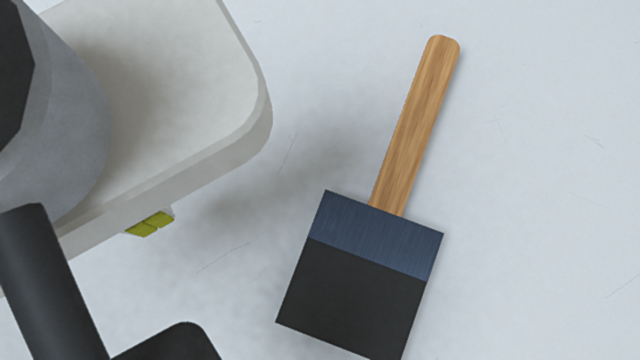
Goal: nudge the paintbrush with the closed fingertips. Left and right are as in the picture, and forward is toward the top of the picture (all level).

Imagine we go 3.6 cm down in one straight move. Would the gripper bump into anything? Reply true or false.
false
